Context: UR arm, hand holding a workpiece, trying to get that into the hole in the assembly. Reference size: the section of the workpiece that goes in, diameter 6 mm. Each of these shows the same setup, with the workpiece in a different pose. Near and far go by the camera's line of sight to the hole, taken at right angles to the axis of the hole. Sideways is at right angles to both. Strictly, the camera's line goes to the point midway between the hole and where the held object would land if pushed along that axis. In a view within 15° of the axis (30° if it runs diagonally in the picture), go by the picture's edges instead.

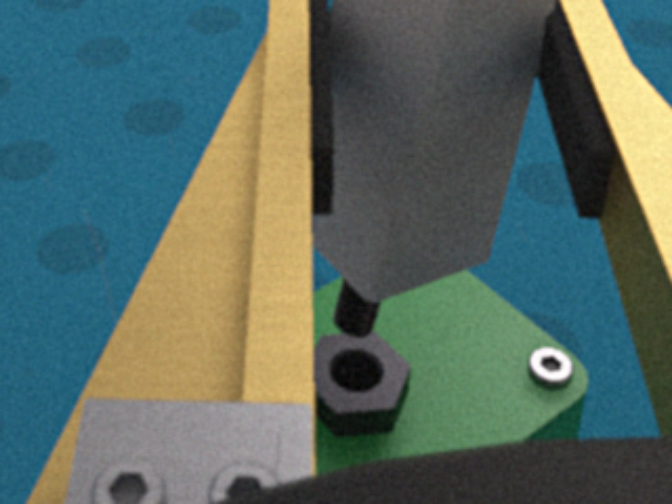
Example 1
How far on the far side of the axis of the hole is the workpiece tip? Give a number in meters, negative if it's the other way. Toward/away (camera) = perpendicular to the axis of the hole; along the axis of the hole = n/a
-0.0014
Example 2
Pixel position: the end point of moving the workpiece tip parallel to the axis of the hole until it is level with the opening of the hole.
(351, 377)
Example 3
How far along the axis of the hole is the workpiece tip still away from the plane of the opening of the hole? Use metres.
0.0105 m

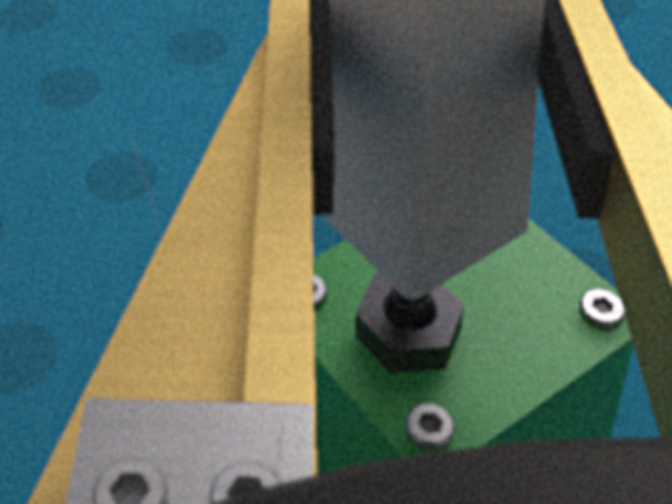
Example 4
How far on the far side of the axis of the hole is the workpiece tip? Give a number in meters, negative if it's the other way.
0.0000
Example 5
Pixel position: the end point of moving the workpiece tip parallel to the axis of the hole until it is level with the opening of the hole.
(410, 308)
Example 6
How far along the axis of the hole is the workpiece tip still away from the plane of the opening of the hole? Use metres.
0.0026 m

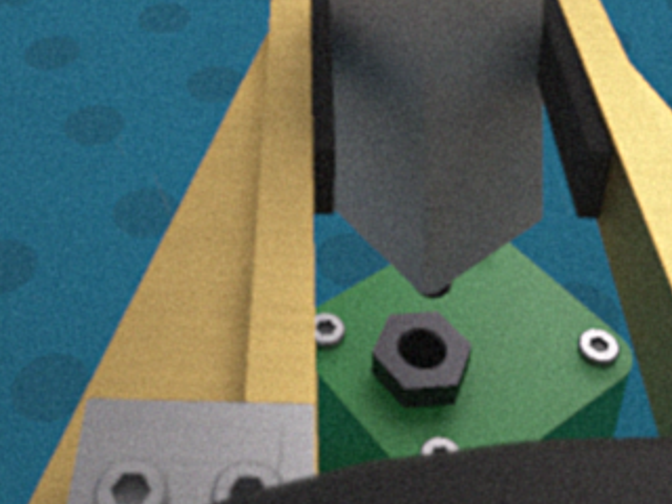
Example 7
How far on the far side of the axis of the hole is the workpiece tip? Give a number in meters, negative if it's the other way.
-0.0040
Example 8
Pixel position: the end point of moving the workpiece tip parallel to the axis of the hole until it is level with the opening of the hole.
(424, 370)
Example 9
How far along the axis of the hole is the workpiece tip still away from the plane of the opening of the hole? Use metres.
0.0197 m

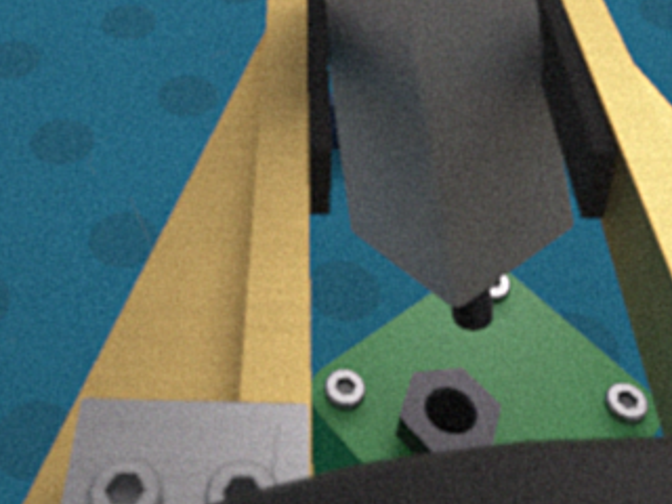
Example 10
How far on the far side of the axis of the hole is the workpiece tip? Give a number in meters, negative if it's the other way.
-0.0001
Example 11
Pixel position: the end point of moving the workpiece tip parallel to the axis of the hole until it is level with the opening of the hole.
(450, 410)
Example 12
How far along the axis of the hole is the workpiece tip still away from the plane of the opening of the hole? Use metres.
0.0222 m

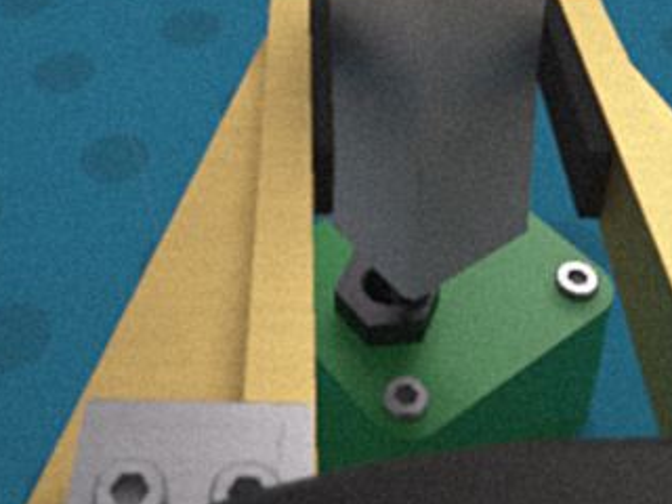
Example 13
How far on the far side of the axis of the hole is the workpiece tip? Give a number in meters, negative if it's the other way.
-0.0039
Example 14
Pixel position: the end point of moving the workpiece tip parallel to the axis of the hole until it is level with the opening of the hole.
(410, 307)
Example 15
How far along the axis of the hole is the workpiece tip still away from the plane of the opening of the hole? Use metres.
0.0025 m

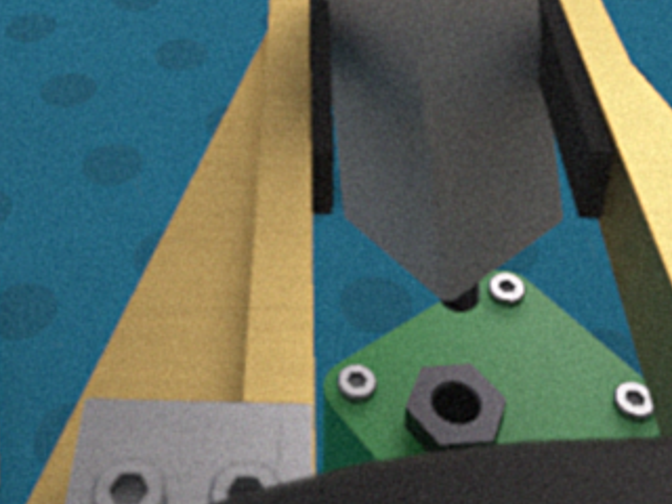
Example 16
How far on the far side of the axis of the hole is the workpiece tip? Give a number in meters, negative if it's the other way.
-0.0021
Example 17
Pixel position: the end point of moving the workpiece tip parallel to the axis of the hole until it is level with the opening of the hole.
(447, 412)
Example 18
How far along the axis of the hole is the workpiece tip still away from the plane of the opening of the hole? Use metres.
0.0256 m

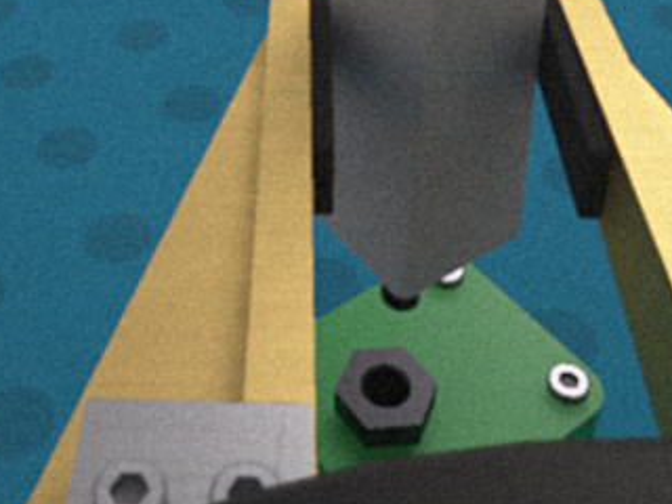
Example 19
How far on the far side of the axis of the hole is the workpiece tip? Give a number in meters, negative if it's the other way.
-0.0002
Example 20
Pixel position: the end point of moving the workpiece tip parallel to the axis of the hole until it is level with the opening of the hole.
(395, 387)
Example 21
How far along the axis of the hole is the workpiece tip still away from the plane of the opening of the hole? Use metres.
0.0206 m

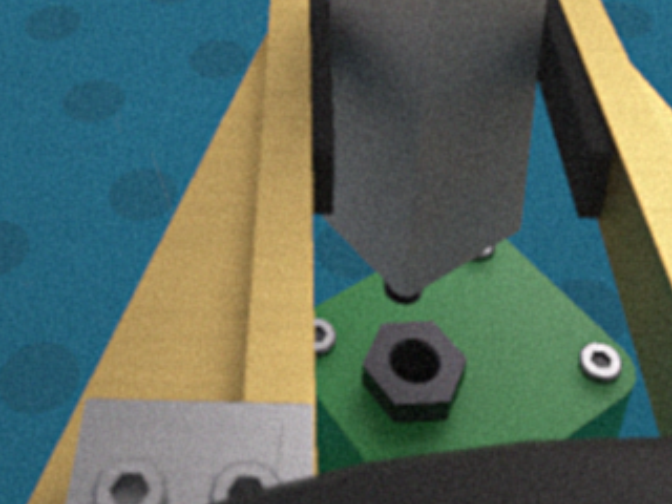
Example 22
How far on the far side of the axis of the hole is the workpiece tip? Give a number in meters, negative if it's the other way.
0.0007
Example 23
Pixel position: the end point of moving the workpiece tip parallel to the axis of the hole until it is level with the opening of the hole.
(397, 353)
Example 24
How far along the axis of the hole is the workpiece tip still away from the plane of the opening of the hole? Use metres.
0.0153 m
